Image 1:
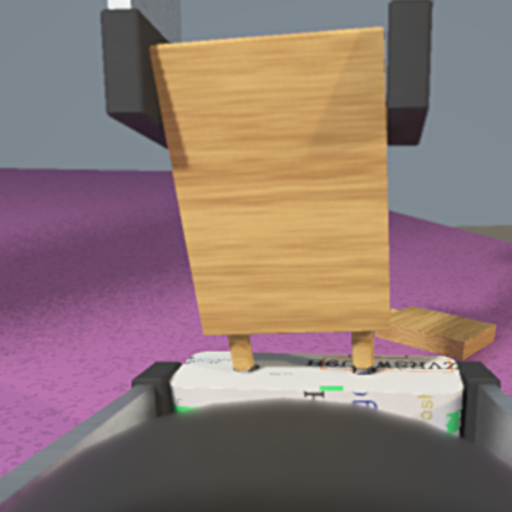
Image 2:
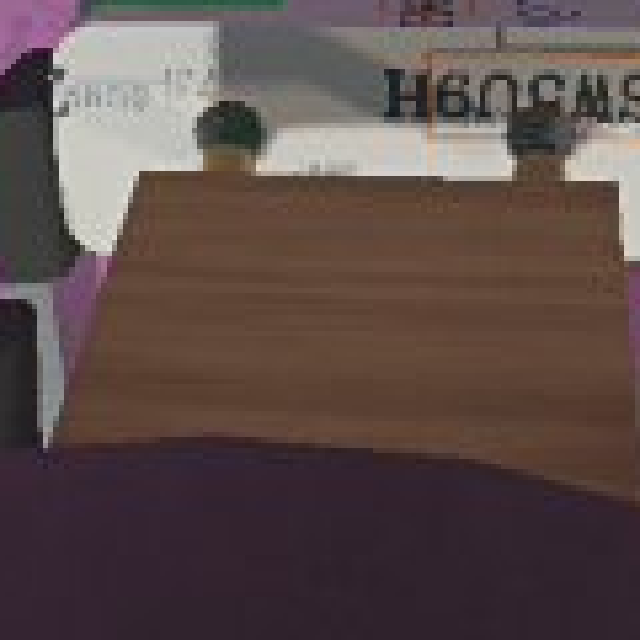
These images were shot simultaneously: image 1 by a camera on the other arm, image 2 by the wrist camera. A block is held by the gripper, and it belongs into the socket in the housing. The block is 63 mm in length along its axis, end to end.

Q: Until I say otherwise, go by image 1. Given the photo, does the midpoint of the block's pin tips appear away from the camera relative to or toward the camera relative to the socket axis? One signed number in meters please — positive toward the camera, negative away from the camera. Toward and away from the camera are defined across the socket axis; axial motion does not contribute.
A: 0.0025
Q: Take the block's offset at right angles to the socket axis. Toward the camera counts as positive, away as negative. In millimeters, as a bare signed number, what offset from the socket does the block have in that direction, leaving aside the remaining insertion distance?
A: 2.5
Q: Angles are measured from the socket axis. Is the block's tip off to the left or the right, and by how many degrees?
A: The right, 3.3°
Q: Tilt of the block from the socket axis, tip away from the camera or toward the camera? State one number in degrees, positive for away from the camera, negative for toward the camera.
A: 5.1
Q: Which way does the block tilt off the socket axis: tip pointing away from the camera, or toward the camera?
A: Away
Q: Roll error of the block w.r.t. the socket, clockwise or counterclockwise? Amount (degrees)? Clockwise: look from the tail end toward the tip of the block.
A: Counterclockwise, 0.2 degrees
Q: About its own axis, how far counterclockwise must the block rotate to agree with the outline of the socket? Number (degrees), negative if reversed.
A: -0.2
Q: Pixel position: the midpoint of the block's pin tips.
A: [302, 365]
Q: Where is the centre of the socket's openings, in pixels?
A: [304, 368]
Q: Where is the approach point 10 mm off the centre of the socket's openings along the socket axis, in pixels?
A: [303, 326]
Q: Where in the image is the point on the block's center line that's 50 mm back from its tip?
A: [277, 120]
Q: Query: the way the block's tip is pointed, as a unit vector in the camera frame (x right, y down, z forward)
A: [0.07, 0.88, 0.47]
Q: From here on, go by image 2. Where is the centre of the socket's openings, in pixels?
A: [383, 134]
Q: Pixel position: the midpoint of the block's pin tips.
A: [384, 168]
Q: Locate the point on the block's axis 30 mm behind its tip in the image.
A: [361, 357]
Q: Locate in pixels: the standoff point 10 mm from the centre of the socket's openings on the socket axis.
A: [382, 178]
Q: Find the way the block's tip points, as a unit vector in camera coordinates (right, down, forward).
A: [0.06, -0.53, 0.85]
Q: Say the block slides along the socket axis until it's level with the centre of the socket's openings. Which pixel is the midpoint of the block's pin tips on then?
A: [384, 161]
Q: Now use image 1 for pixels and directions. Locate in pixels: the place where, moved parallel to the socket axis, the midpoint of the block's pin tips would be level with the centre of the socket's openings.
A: [303, 372]
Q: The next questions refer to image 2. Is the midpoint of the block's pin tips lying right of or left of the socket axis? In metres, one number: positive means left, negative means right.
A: -0.0001
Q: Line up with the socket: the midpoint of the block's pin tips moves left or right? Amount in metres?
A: Left, 0.0001 m
